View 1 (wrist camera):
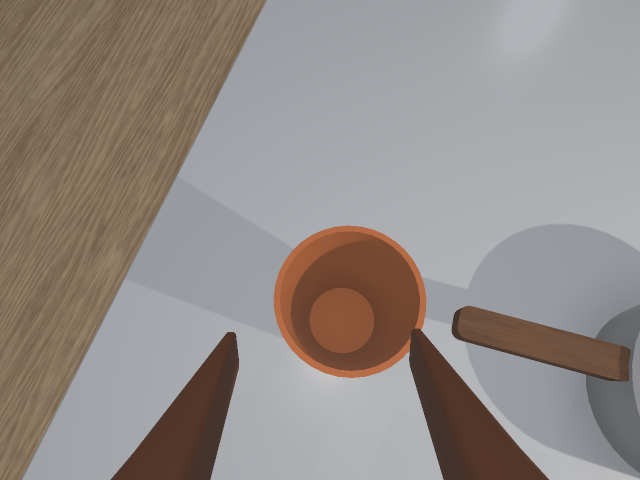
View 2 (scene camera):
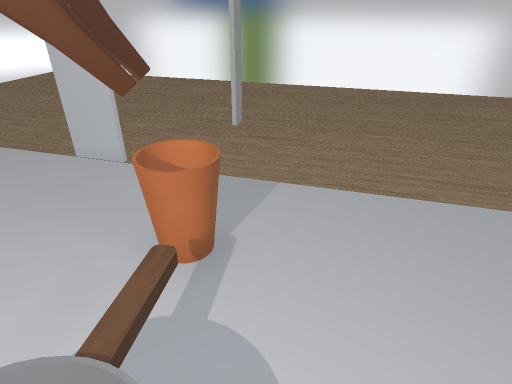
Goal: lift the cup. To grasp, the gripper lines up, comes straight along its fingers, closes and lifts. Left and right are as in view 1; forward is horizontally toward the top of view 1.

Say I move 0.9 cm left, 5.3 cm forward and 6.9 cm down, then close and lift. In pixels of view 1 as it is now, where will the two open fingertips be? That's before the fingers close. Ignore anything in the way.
(250, 259) and (364, 257)

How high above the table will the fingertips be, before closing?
10.7 cm

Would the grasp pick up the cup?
Yes.
